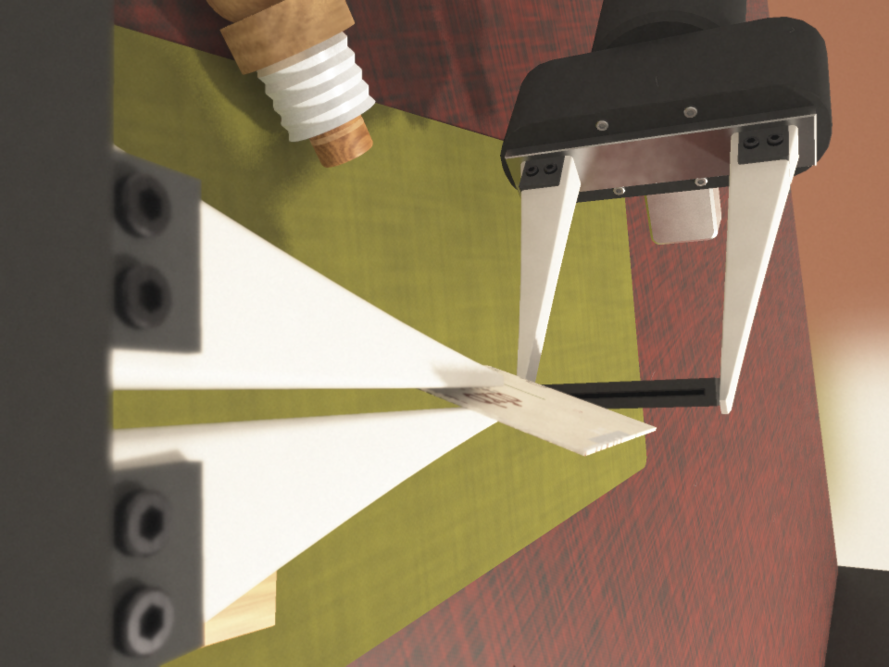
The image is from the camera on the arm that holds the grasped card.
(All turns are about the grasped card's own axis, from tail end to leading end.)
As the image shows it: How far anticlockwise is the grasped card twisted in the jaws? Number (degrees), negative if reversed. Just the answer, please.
-22
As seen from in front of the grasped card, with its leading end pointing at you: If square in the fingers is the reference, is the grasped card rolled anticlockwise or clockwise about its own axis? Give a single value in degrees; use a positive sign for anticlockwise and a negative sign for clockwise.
22
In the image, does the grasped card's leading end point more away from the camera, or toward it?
away
